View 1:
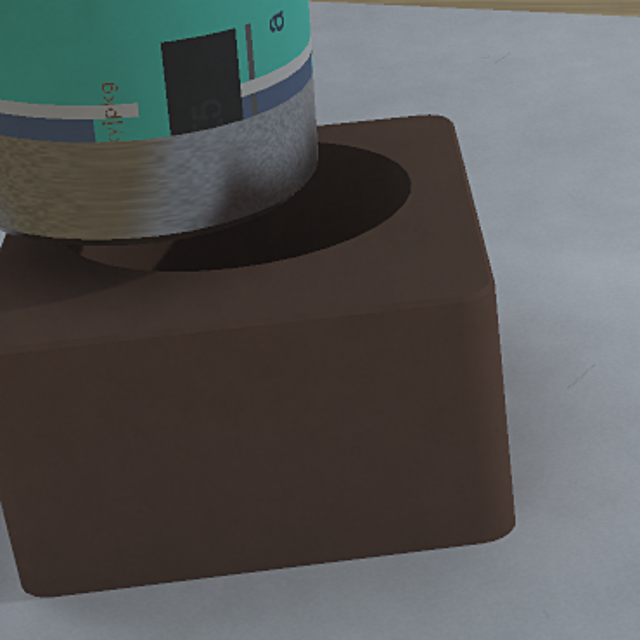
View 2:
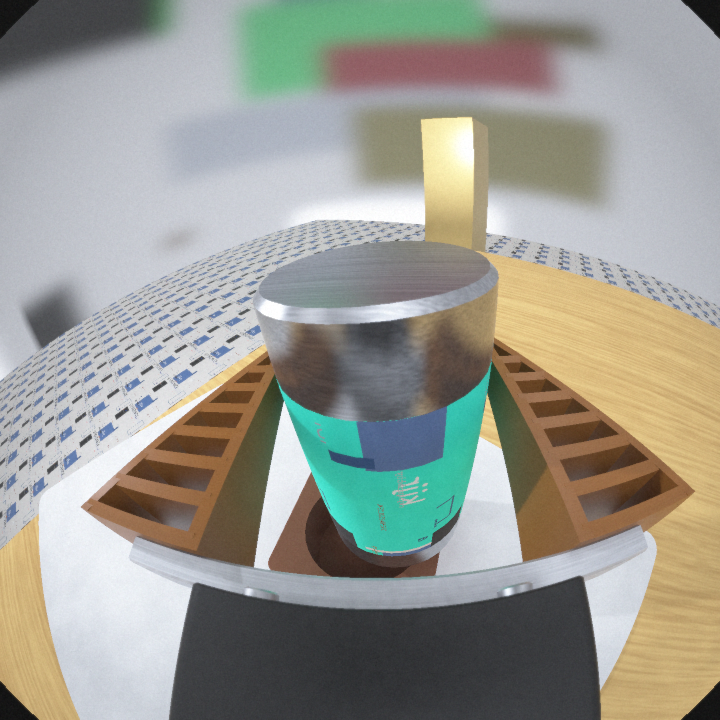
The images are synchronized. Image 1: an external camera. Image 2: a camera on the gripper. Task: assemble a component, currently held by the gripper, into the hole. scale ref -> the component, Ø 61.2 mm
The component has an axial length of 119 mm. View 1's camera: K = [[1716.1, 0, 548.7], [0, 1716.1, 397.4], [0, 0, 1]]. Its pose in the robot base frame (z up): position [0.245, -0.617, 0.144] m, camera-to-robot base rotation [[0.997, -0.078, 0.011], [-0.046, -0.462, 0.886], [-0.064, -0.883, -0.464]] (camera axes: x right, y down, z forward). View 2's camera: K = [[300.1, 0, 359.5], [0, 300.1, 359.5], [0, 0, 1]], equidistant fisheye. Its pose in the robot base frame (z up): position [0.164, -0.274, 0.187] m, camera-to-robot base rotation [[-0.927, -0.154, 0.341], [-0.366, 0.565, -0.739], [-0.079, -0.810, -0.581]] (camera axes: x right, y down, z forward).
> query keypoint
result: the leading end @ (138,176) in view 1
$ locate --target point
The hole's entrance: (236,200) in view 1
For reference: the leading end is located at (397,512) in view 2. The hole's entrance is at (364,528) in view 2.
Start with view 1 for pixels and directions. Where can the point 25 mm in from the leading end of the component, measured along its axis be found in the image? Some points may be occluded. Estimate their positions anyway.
(120,32)

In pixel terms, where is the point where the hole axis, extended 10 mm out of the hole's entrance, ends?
(227,147)

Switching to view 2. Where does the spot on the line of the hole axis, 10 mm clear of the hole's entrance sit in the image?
(363,520)

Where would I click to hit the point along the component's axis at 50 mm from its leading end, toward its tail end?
(392,449)

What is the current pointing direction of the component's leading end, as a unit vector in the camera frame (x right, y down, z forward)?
[0.13, 0.84, 0.53]

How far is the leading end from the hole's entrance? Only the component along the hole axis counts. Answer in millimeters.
9.4 mm

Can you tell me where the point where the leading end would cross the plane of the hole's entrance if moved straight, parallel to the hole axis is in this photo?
(396,519)

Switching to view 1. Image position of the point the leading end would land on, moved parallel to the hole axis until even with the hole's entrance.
(147,227)

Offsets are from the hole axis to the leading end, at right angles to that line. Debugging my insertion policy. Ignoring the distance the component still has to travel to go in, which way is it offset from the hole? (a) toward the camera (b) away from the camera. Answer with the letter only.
a

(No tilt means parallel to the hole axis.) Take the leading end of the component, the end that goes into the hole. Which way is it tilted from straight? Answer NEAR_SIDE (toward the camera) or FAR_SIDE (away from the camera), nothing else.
FAR_SIDE

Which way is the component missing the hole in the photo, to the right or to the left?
It's missing it to the left.

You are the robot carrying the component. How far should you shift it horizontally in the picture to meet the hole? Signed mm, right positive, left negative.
+15.8 mm

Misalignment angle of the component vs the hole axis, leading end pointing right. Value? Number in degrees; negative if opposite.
-3

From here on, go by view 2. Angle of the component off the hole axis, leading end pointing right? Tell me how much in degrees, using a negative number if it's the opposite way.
3

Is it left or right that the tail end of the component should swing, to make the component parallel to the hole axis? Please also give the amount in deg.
right, 3°
